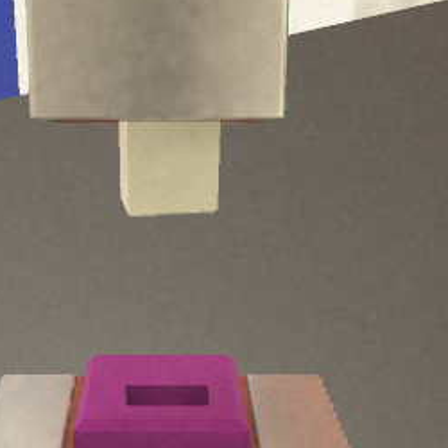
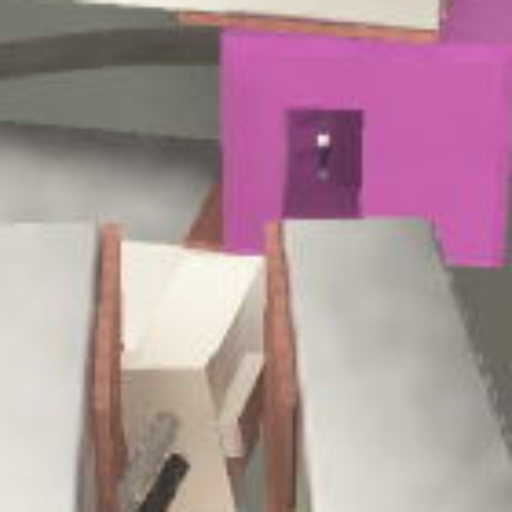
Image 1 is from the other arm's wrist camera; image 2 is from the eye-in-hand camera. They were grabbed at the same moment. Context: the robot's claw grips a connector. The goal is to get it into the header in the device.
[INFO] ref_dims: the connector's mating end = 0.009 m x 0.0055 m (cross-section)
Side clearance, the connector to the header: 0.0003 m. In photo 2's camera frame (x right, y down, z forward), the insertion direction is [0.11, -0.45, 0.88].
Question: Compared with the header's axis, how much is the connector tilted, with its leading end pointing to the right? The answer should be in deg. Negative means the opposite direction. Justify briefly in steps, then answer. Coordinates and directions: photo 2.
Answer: Leading end at [237, 313]
10 mm back along its center line: [197, 393]
If it were straight, that would be at [221, 396]
The difference has a component of 23.7 px to the left
At about 16.0 px/mm, that's 23.7 / 16.0 = 1.5 mm
Its tail end leans asin(1.5 / 10) = 9° that way, so its leading end points to the right
=> +9
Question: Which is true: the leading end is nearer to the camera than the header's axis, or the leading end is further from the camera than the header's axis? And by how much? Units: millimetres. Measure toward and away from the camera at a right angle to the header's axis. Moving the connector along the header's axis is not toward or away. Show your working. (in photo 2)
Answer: Photo 2: leading end at [237, 313], header at [321, 165]
Photo 1: leading end at [168, 206], header at [166, 394]
Let g be the gap along the axis, d the offset away from photo 2's camera, and s the offset to the right in photo 2
s ≈ -4.2 mm
In photo 2 it looks 10.6 mm out along the axis: 0.45 g + 0.89 d + 0.03 s = 10.6
In photo 1 it looks 19.2 mm out along the axis: 0.92 g - 0.05 d + 0.38 s = 19.2
Solving: g = 22.6 mm, d = 0.6 mm
=> Further, 0.6 mm
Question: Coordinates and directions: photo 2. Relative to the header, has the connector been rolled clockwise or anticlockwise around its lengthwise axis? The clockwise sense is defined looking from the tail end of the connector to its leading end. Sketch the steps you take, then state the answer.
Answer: Across its leading end, its midline runs from [198, 315] to [276, 312]
Matched to the header, that would run from [197, 308] to [277, 319]
So it's rolled about 10° anticlockwise
=> Anticlockwise
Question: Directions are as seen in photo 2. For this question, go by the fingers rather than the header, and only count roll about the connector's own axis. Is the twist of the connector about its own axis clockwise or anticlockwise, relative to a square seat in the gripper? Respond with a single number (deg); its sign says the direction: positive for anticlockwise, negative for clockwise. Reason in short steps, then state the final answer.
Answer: Across its leading end, its midline runs from [198, 315] to [276, 312]
Square in the fingers, that would run from [197, 308] to [277, 319]
So it's rolled about 10° anticlockwise
=> +10
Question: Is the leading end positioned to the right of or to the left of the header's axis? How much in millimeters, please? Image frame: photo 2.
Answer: Left, 4.2 mm
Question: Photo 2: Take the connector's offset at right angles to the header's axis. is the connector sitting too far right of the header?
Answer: no
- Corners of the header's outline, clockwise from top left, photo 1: [125, 384], [207, 384], [210, 405], [123, 405]
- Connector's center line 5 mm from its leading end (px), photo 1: [168, 158]
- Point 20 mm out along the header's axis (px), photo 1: [167, 222]
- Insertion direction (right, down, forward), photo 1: [0.00, 0.93, 0.36]
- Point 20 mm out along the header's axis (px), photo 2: [303, 296]
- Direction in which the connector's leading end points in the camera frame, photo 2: [0.26, -0.44, 0.86]
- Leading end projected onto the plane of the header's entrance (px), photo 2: [266, 164]
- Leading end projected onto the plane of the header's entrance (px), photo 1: [167, 409]
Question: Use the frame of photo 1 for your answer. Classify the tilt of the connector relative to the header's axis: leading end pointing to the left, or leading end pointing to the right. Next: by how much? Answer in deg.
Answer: 0 deg
